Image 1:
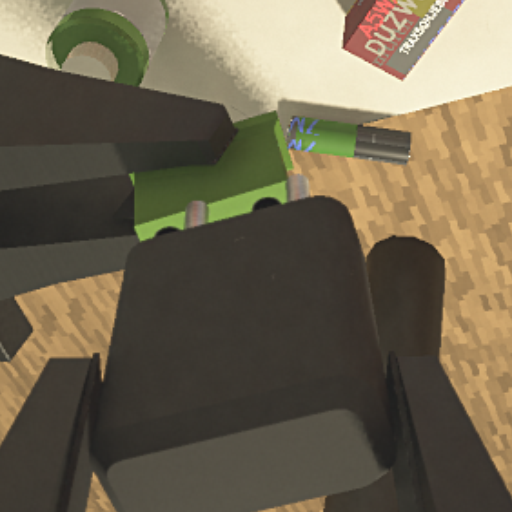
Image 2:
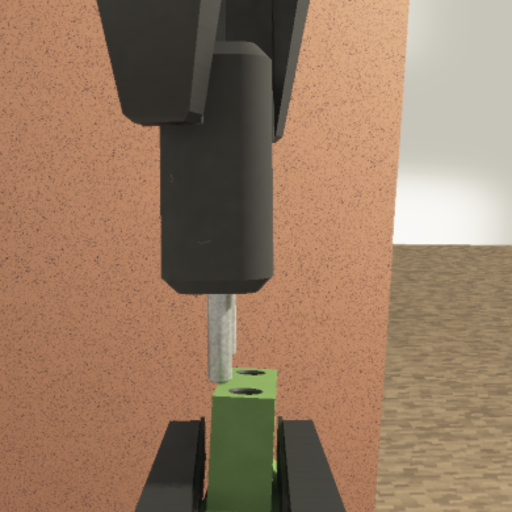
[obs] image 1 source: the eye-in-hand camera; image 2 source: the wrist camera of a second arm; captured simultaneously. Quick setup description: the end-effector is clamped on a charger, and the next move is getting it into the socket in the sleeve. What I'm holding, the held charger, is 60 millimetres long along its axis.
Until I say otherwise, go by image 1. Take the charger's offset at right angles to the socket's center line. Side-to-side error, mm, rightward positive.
6.0 mm
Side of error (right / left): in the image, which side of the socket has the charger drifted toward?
Right
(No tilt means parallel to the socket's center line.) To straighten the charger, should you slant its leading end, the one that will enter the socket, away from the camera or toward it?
toward
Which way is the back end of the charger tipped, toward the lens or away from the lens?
Toward the lens
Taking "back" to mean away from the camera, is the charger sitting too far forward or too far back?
too far forward
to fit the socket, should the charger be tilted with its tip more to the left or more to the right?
left
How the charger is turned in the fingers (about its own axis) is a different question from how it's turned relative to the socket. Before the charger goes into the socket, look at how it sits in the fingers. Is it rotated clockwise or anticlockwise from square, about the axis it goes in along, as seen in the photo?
It's rotated anticlockwise from square.
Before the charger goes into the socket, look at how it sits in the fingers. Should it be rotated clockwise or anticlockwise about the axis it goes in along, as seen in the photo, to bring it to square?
It should be rotated clockwise.
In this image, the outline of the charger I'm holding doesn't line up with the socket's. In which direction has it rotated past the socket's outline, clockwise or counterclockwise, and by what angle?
Counterclockwise, 1.8°.
